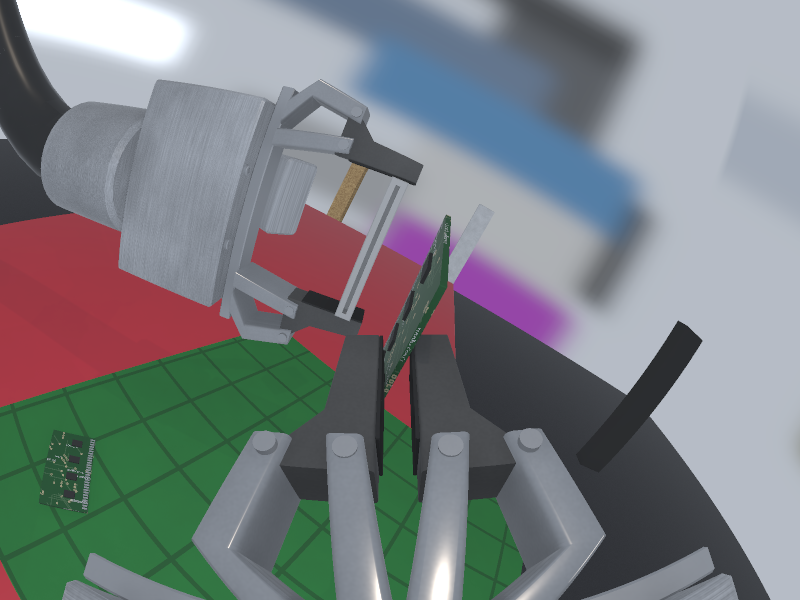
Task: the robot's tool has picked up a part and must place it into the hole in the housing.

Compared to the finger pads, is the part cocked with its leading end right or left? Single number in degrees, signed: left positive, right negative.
-9
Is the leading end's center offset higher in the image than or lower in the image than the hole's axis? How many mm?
7.1 mm lower
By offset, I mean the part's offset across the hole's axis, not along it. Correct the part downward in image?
No
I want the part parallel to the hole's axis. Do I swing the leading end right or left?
Left
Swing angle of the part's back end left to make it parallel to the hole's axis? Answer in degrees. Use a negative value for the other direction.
-9
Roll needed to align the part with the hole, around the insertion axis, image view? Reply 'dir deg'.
cw 3
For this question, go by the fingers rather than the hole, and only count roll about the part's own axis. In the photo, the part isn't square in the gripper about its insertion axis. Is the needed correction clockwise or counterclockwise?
Counterclockwise
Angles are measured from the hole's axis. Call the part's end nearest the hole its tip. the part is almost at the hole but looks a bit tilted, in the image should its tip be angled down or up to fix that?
its tip should be angled down.
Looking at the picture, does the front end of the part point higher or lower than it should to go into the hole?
higher
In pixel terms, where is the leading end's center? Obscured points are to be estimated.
(411, 293)
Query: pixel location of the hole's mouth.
(369, 252)
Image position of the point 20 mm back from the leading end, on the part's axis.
(403, 333)
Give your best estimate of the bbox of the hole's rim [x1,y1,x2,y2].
[342, 186, 399, 313]
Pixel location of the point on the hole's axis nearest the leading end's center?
(361, 272)
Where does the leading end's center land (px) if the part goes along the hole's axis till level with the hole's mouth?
(408, 268)
